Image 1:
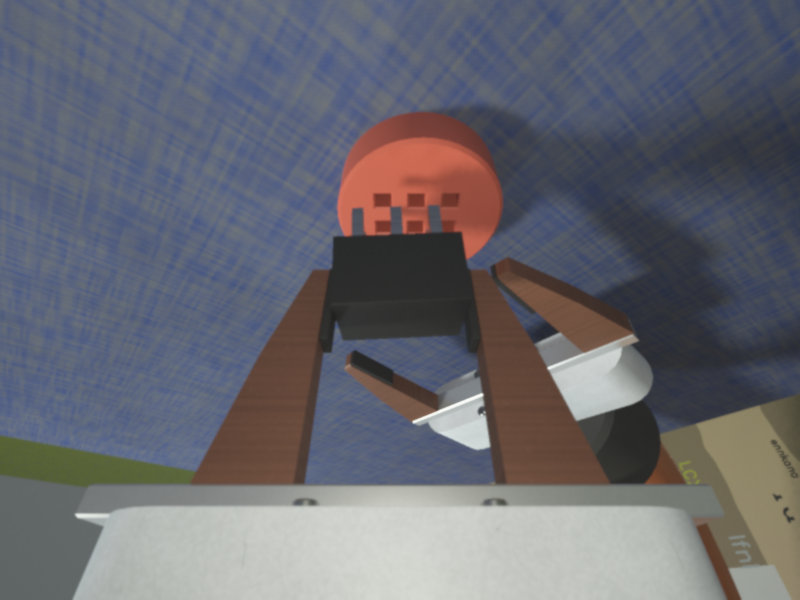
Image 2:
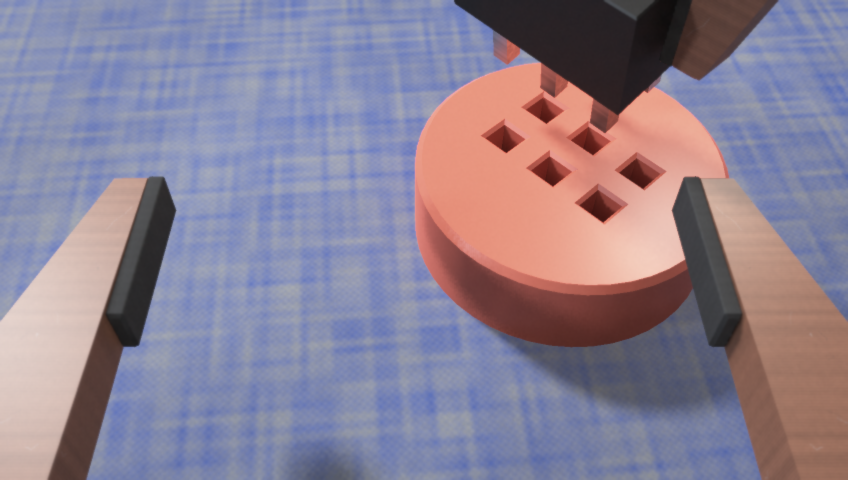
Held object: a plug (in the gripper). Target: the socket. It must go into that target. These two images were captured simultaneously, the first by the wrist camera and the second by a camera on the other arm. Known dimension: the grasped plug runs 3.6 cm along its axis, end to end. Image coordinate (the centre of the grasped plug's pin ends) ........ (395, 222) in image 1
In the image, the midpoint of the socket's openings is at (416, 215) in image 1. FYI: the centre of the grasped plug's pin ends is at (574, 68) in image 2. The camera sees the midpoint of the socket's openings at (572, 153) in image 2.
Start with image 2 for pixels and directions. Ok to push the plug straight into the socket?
Not yet. Swing the plug's rear end 4 degrees right and 12 degrees farther from the camera, pivoting on its leading end. Move the plug 3 mm right and 10 mm closer to the camera. Then guide it straight in.
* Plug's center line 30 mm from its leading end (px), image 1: (400, 301)
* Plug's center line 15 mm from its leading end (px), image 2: (580, 11)
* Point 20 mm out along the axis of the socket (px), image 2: (590, 73)
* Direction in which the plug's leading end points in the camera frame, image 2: [0.10, 0.45, 0.88]
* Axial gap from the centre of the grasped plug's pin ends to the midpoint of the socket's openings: 13 mm
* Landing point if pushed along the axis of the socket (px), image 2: (564, 117)
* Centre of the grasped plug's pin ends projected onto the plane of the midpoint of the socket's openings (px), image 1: (396, 199)
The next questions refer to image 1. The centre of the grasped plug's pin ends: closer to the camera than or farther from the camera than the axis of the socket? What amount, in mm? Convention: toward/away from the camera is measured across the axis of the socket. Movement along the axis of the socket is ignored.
Closer, 7 mm
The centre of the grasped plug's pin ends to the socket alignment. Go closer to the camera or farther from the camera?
Farther
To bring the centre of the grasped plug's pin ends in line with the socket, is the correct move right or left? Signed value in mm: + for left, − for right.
-7
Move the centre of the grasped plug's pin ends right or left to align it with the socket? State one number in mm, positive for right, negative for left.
7
